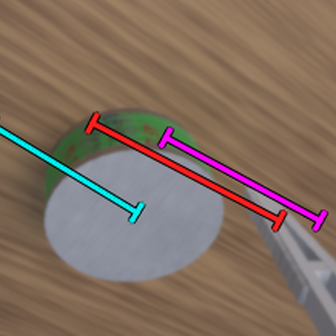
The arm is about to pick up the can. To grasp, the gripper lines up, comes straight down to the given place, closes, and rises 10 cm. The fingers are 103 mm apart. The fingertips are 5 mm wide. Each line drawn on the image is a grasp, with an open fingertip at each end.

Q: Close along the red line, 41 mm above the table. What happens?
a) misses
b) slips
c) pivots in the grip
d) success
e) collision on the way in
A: a
